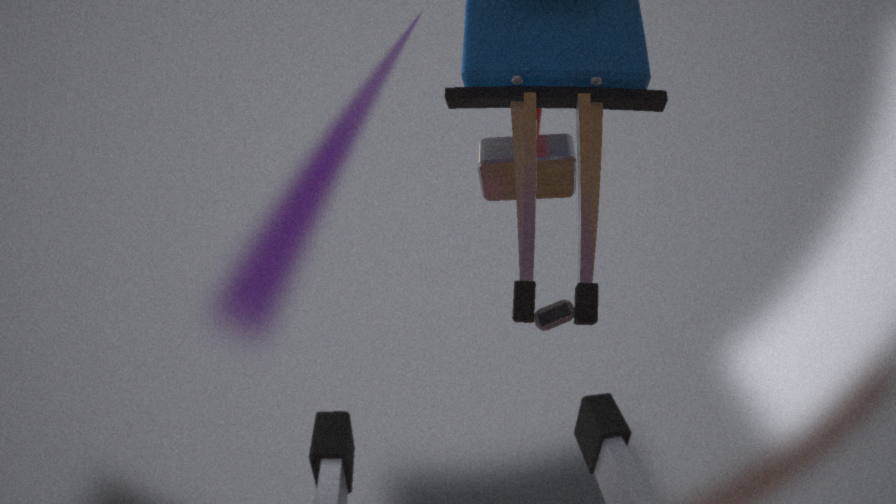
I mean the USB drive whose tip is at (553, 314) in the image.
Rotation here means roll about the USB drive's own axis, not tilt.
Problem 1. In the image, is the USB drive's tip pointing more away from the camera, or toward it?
Toward
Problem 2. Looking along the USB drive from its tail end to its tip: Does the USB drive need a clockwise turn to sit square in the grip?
No
